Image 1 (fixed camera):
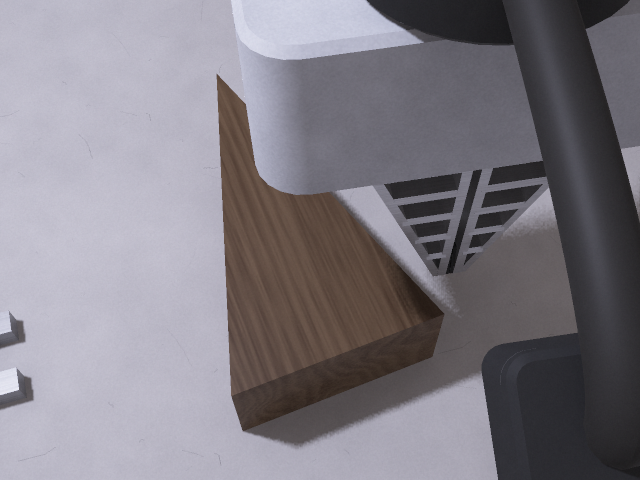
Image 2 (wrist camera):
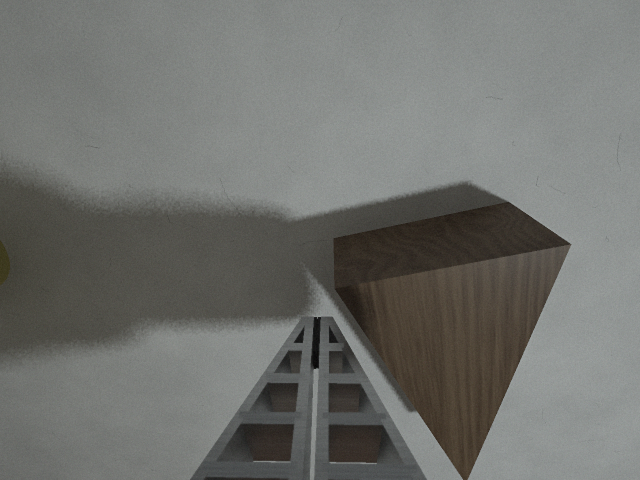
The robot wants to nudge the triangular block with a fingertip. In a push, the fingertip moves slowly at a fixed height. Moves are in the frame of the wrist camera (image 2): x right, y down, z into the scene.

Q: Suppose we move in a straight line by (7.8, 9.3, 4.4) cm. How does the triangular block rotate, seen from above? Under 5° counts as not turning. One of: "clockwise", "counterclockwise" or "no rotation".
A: no rotation

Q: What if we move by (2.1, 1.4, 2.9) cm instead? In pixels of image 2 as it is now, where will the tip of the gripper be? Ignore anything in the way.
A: (361, 338)
